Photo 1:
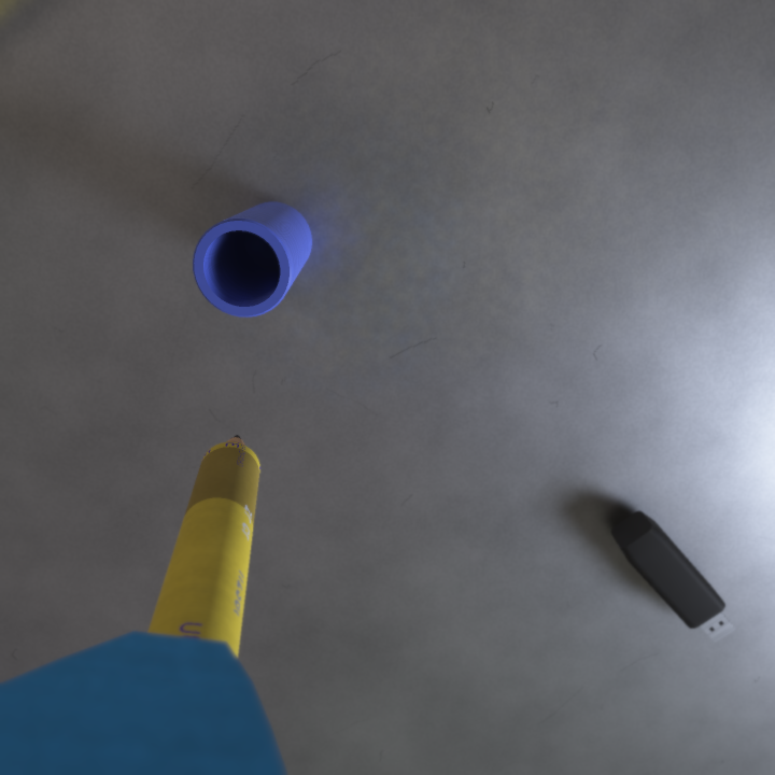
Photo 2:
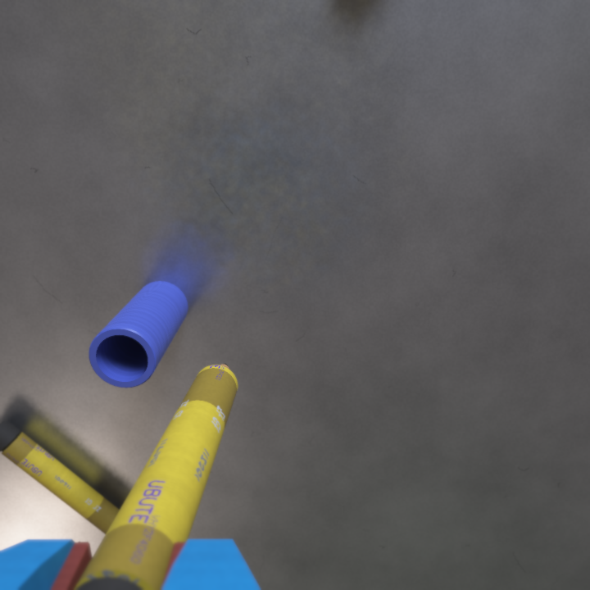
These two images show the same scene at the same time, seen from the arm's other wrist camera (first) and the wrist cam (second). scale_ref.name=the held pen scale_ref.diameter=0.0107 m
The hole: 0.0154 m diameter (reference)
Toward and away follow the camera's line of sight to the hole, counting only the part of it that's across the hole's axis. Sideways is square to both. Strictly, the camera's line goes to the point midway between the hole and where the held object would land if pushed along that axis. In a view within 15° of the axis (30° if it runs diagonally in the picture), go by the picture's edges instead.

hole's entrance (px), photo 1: (241, 269)
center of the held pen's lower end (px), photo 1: (237, 437)
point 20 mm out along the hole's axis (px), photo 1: (219, 289)
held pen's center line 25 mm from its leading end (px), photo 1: (224, 498)
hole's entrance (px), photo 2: (122, 358)
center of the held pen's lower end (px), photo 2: (225, 365)
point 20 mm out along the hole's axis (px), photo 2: (95, 393)
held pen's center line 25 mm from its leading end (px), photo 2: (207, 405)
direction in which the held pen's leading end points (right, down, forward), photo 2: [0.02, -0.22, 0.98]
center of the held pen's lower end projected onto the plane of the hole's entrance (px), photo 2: (230, 348)
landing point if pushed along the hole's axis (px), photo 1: (246, 417)
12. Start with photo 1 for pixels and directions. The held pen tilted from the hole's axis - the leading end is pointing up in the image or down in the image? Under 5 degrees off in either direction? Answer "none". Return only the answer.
none
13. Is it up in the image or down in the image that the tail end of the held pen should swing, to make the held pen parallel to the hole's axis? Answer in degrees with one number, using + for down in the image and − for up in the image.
0
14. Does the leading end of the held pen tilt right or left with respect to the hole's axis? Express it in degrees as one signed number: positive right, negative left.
-6
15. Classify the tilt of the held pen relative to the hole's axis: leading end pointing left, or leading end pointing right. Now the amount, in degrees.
left, 6 degrees
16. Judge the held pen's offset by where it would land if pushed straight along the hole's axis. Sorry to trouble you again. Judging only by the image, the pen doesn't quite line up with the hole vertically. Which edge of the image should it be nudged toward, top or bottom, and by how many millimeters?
Top, 32.3 mm
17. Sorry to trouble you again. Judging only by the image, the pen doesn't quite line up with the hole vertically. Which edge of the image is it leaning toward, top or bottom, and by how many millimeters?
Bottom, 32.3 mm
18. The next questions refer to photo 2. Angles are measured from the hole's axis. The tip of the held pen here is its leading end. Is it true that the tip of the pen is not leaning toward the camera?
Yes
